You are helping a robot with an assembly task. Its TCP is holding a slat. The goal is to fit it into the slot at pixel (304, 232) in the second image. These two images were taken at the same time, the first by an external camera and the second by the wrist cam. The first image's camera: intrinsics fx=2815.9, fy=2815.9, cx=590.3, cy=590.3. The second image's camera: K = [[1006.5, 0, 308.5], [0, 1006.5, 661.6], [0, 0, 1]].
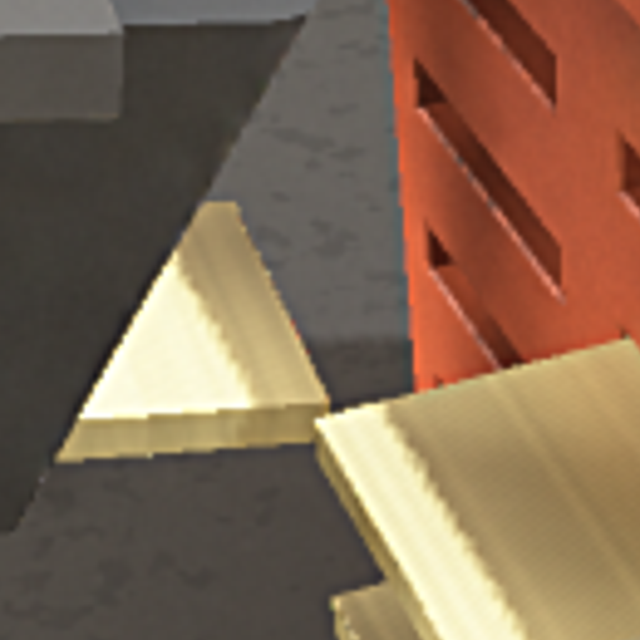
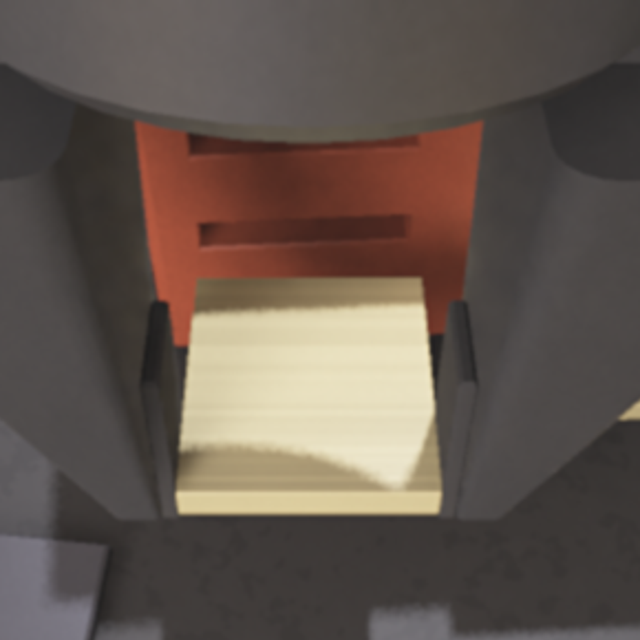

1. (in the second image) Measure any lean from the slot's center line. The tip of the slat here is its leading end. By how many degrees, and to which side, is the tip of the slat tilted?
3° to the right
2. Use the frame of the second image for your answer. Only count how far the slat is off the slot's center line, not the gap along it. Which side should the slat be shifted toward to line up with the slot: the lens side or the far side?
the far side
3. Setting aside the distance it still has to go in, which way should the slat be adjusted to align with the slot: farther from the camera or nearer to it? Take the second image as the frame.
Farther
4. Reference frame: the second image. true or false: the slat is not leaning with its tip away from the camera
false
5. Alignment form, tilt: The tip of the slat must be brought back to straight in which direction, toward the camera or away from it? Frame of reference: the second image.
The tip must be brought back 10° toward the camera.
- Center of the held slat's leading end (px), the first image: [278, 315]
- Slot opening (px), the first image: [493, 341]
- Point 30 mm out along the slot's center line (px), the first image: [162, 426]
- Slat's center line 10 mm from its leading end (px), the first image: [161, 322]
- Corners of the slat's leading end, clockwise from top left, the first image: [234, 201], [331, 401], [327, 440], [231, 238]
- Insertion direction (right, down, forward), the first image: [0.92, -0.27, 0.29]
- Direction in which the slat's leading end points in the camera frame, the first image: [0.93, -0.09, 0.35]
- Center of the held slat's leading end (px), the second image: [308, 288]
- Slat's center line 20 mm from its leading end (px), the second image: [308, 383]
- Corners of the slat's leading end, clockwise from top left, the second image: [196, 276], [421, 276], [418, 299], [199, 299]
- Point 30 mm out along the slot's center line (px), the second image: [317, 386]
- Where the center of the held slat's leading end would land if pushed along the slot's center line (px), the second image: [301, 192]
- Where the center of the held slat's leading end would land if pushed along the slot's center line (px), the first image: [487, 263]
